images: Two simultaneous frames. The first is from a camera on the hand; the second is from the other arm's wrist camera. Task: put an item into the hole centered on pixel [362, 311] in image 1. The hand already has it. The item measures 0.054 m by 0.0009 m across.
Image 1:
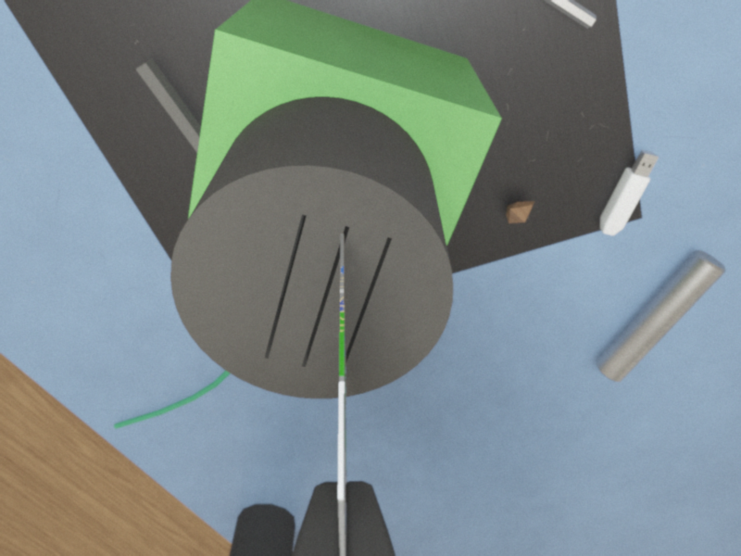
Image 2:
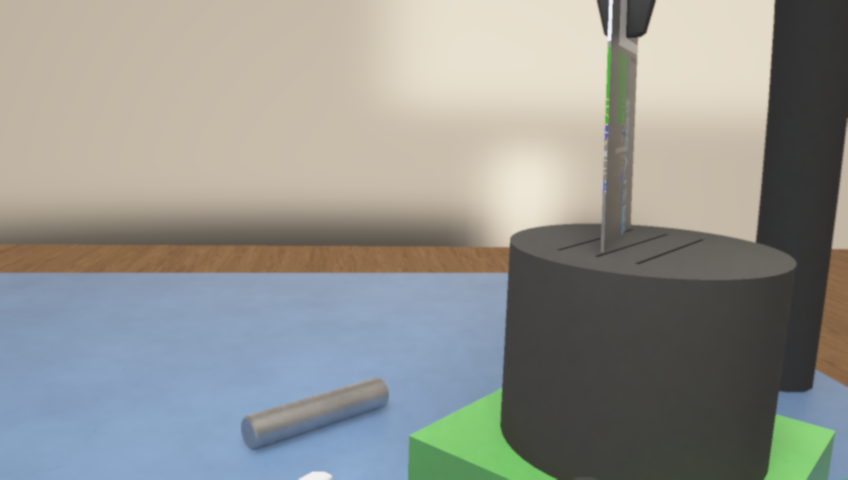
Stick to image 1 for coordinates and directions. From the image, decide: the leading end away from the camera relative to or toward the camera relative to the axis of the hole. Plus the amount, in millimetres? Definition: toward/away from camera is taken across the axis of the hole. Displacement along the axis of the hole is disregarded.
Toward, 0.7 mm

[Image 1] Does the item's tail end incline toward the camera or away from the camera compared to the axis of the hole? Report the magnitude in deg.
0°

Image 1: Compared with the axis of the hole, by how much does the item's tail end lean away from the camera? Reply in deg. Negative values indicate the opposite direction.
0

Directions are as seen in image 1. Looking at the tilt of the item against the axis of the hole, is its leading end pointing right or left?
Left

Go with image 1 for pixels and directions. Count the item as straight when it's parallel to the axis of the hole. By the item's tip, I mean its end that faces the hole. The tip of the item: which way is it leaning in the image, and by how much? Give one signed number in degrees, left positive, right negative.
3°

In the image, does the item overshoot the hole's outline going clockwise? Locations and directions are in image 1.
No.

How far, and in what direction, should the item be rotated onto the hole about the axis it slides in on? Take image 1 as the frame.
16 degrees clockwise

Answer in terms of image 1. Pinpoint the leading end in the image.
(343, 311)

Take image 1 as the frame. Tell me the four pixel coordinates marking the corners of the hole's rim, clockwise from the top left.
(386, 240), (391, 241), (342, 373), (338, 372)

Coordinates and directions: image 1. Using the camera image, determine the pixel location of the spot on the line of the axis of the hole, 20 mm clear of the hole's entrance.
(361, 354)

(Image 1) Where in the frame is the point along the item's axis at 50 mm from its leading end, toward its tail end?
(343, 438)

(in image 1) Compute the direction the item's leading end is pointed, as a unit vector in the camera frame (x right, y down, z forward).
[-0.04, -0.55, 0.84]

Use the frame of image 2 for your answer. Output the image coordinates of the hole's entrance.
(599, 238)

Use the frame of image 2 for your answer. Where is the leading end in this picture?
(617, 237)

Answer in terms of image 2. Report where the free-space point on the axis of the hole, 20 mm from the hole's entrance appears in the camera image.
(604, 178)

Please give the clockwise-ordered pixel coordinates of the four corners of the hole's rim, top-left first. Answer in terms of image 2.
(557, 249), (631, 229), (634, 229), (561, 250)

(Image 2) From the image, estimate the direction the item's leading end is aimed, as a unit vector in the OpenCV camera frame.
[0.01, 0.98, 0.18]

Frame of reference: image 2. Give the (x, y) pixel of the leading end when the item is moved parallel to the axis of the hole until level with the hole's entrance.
(617, 241)

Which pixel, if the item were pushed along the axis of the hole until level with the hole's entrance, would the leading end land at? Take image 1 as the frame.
(343, 309)

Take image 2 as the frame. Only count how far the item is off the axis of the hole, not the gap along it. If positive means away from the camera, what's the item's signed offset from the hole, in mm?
-1.9 mm

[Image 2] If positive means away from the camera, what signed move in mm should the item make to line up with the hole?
+1.9 mm

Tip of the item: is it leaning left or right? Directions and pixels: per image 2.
Right.

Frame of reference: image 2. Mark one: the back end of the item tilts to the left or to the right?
left
